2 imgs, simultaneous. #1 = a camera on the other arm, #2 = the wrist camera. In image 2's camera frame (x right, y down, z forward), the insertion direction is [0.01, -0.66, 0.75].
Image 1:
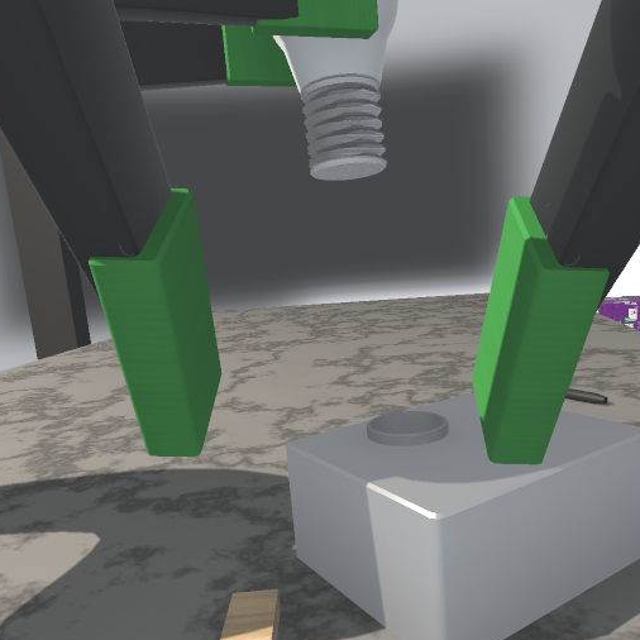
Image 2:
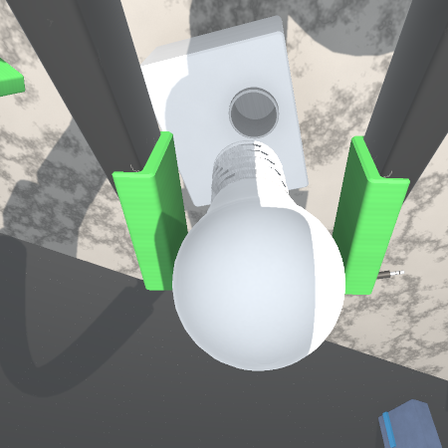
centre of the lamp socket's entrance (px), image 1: [406, 422]
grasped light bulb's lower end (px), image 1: [348, 171]
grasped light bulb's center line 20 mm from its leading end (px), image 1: [342, 108]
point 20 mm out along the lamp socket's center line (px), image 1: [403, 368]
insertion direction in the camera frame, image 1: [0.08, 0.98, 0.19]
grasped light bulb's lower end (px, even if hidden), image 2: [247, 170]
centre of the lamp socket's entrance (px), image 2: [253, 115]
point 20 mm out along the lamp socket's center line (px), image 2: [252, 130]
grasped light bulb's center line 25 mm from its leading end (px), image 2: [251, 212]
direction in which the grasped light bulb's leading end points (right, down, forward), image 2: [-0.09, -0.66, 0.75]
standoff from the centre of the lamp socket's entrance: 87.8 mm
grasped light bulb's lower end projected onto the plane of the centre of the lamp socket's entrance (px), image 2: [253, 88]
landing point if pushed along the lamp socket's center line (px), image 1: [367, 429]
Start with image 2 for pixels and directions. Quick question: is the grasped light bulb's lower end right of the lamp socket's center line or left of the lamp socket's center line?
left
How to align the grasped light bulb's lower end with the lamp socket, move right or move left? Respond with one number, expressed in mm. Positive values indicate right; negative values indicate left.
1.2
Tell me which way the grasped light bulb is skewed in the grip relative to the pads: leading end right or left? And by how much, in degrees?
6° left
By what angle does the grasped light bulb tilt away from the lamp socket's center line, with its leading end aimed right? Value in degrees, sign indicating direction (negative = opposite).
-6
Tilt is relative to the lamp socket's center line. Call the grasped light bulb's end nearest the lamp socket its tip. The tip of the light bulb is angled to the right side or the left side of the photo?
It is angled to the left side.
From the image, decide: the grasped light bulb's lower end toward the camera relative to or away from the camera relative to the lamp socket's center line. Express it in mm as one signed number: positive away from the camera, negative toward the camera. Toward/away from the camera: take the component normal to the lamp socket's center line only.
-15.3
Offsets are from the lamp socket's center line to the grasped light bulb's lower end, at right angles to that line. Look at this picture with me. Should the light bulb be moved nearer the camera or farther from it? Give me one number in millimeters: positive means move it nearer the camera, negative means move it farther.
-15.3 mm
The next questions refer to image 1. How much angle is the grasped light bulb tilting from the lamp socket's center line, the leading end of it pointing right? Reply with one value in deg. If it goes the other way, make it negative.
2
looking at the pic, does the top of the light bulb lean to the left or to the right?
left
